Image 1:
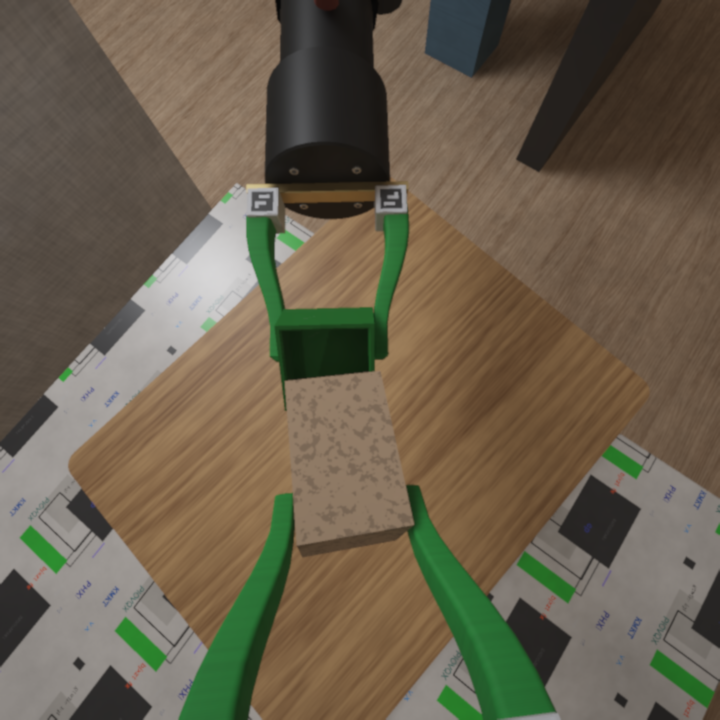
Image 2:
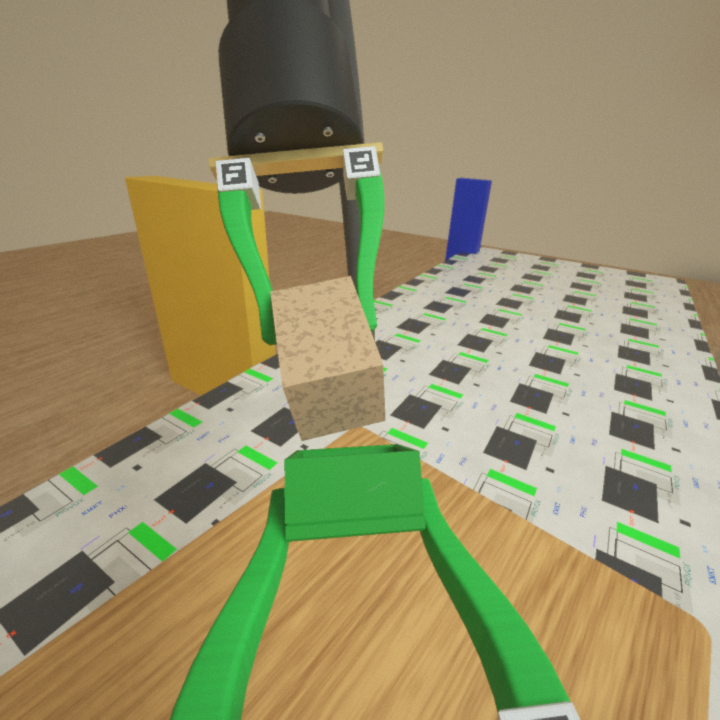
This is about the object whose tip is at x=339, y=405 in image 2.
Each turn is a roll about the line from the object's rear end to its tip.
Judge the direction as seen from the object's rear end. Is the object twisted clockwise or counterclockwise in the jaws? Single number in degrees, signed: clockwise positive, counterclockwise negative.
+2
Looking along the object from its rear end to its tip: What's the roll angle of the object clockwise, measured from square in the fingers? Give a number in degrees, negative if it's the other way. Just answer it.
+2
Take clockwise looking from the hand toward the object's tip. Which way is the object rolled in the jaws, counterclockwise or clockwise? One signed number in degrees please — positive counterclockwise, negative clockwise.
-2
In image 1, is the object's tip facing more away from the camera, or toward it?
Away
